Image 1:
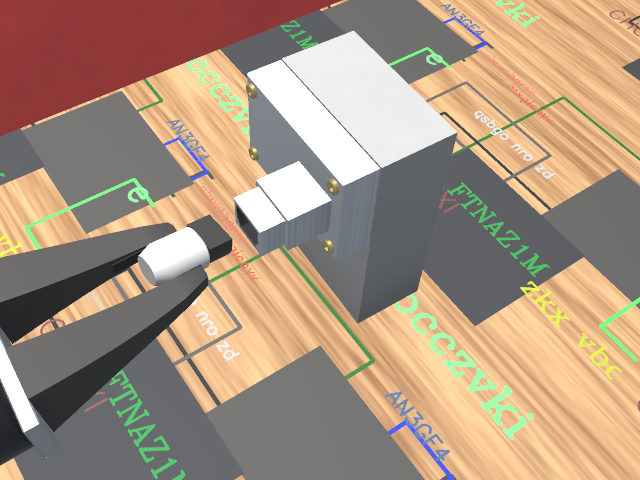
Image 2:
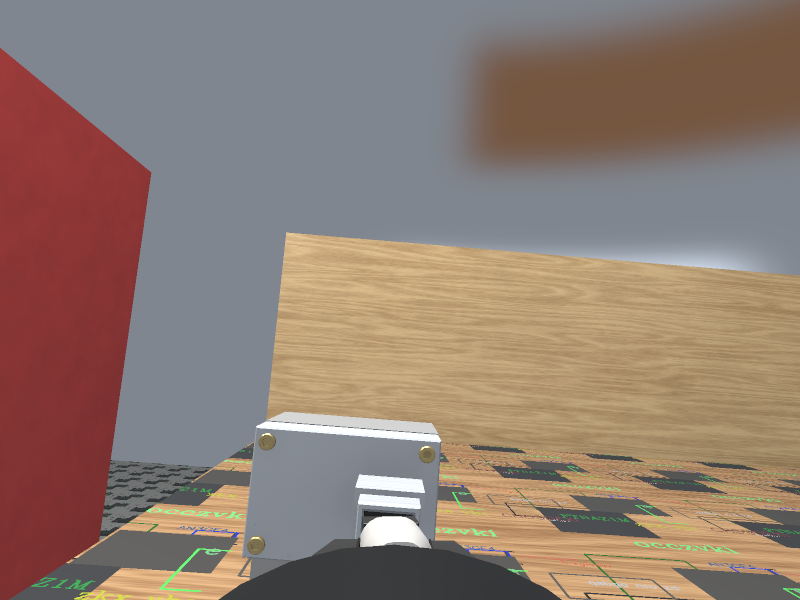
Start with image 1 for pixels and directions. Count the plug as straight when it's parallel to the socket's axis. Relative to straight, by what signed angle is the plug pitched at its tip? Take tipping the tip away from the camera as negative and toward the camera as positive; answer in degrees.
-9°
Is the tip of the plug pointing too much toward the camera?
No
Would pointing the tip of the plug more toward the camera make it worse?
No
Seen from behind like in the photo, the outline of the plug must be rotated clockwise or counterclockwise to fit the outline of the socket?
clockwise
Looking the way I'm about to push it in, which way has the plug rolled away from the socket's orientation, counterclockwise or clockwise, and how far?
Counterclockwise, 4°.
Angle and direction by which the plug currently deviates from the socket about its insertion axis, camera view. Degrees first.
4° counterclockwise
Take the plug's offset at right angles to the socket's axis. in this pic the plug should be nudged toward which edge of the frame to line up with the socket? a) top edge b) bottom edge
b
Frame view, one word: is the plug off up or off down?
up
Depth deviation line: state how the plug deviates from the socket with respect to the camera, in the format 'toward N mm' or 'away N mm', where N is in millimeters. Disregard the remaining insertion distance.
toward 2.1 mm
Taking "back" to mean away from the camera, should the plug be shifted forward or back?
back
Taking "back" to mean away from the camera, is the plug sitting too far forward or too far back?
too far forward
